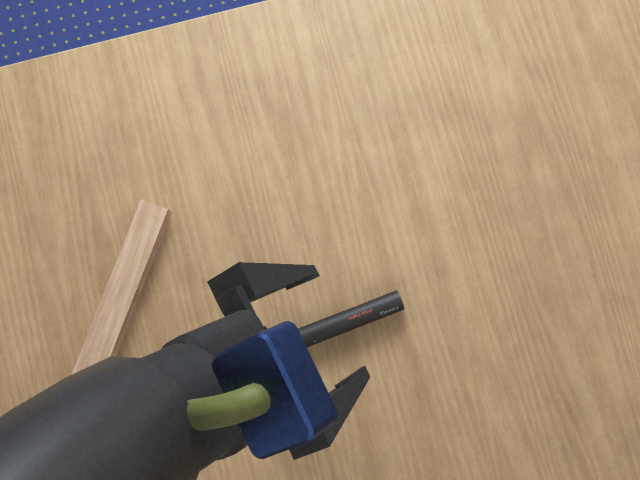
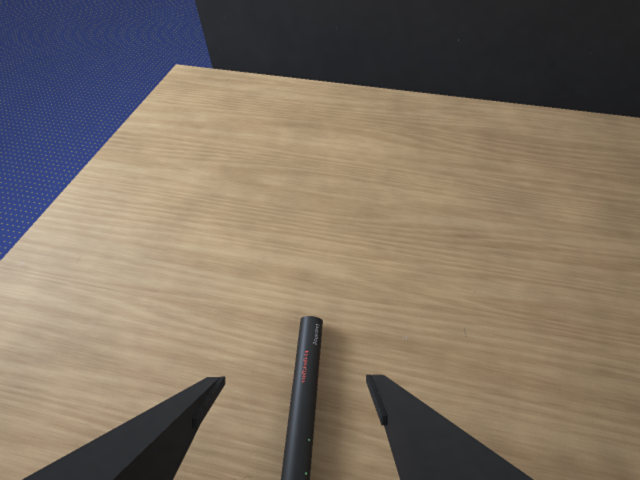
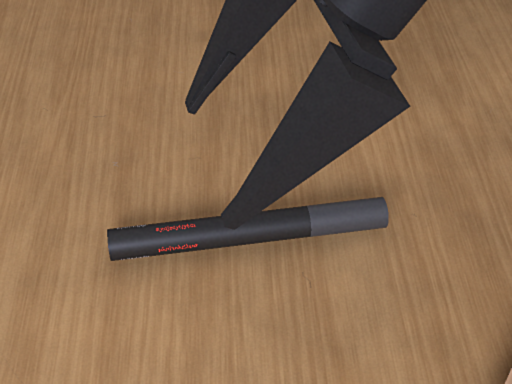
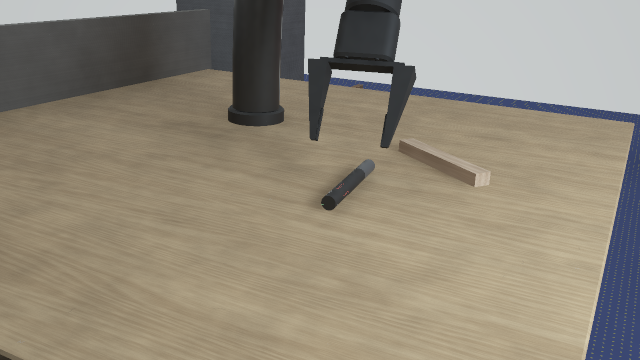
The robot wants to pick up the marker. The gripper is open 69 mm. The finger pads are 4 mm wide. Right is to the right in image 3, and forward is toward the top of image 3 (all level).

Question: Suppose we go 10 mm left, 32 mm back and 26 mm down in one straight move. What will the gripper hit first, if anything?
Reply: Nothing
